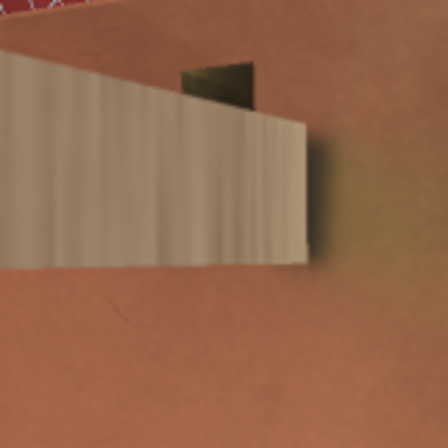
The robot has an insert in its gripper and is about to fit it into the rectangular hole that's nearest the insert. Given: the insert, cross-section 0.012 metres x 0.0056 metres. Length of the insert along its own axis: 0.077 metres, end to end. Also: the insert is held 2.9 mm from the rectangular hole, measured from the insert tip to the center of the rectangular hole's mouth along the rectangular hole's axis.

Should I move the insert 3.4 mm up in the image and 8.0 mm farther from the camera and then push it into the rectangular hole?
Not yet. Swing the insert's rear end 2 deg up in the image and 4 deg farther from the camera, pivoting on its tip. Turn it 3 deg counterclockwise, as seen from its rear end. Then make that move, and slide it straight in.

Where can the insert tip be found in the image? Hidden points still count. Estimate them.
(275, 194)

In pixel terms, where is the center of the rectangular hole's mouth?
(219, 140)

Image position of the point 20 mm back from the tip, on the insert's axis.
(183, 184)

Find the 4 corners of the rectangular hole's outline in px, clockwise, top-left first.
(181, 70), (253, 61), (258, 212), (185, 218)

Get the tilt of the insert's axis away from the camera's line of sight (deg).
20

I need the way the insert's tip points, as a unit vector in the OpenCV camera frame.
[0.38, 0.00, 0.92]

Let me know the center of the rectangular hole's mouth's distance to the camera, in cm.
13.9 cm

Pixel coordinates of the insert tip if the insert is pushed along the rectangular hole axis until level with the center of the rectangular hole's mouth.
(288, 197)

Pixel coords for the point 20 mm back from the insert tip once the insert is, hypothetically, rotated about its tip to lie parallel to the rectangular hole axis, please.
(169, 170)
